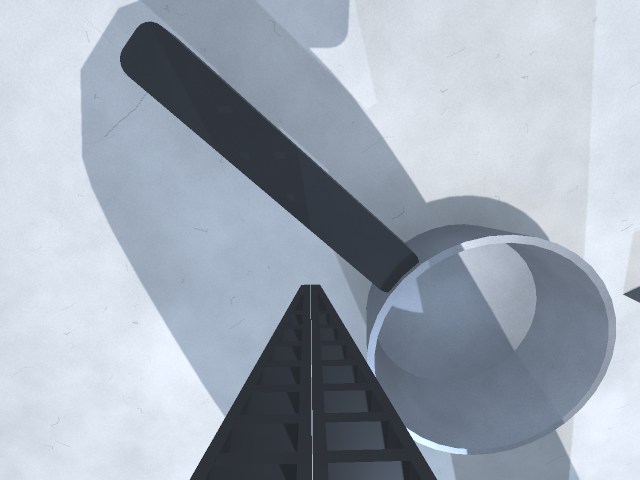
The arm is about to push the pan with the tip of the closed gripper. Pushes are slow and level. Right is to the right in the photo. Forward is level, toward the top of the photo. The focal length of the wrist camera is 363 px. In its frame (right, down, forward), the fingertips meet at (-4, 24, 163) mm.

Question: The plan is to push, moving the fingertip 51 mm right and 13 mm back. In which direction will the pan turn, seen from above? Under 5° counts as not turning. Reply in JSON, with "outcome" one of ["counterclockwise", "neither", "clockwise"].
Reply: {"outcome": "neither"}

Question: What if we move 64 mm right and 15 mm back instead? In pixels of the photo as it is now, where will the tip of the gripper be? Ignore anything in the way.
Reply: (448, 321)

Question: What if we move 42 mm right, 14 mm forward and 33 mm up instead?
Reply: (429, 293)

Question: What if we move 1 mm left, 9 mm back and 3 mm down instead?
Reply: (309, 307)

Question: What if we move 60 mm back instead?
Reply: (311, 404)

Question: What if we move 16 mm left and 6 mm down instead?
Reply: (275, 288)

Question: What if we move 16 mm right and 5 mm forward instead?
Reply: (346, 282)

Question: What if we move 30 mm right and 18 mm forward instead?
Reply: (379, 253)
